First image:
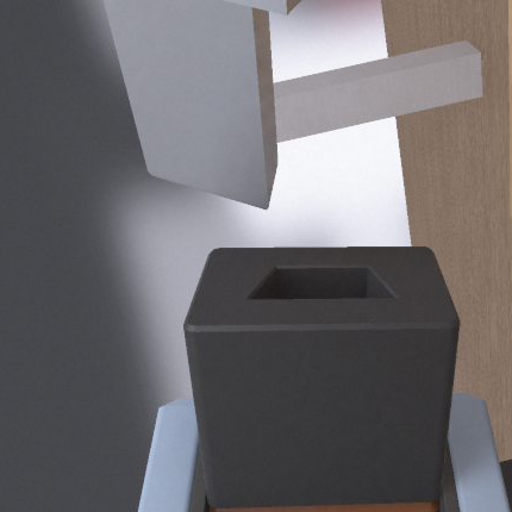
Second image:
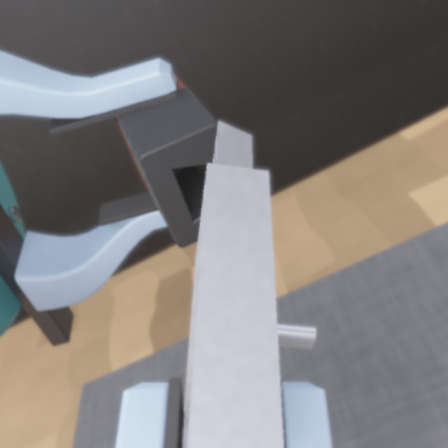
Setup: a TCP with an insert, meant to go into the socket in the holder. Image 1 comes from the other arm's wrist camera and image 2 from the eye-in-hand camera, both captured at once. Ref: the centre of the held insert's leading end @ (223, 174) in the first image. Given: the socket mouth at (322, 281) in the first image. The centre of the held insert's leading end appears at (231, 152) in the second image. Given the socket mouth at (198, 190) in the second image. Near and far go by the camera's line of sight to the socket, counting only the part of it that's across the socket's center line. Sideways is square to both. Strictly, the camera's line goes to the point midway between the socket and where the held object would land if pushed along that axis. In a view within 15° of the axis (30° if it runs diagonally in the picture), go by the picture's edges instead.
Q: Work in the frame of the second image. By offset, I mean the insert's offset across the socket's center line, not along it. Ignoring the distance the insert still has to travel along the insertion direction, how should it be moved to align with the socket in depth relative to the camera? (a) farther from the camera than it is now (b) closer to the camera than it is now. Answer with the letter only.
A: a

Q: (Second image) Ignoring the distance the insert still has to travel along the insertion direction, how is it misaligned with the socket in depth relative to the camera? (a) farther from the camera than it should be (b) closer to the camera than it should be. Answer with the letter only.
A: b

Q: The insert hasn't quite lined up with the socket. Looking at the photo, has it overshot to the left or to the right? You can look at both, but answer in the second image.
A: It has overshot to the right.

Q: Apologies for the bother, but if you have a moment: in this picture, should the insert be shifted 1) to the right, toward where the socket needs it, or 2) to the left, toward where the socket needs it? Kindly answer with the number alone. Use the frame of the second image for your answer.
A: 2

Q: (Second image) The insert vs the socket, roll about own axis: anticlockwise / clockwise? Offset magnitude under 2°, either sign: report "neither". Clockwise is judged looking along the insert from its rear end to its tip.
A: Clockwise

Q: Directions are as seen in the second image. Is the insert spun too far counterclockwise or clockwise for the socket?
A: Clockwise
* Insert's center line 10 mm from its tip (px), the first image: (211, 86)
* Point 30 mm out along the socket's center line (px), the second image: (248, 265)
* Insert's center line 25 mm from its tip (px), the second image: (229, 233)
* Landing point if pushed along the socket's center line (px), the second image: (217, 135)
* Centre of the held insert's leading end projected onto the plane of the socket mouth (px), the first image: (231, 251)

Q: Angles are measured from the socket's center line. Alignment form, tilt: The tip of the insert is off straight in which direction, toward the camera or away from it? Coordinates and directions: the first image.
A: The tip is off straight by 21.6° away from the camera.
